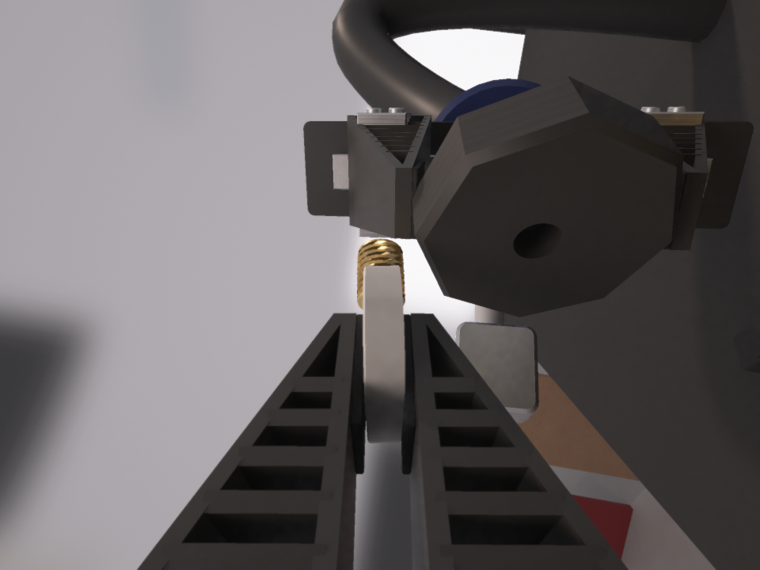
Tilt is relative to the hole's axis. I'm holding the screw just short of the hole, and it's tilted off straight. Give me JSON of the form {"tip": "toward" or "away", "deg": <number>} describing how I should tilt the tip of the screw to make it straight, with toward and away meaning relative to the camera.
{"tip": "away", "deg": 4.4}

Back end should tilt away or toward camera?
toward

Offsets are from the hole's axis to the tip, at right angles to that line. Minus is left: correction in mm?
33.5 mm

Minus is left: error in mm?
-33.5 mm

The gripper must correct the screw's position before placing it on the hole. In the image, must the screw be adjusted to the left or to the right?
To the right
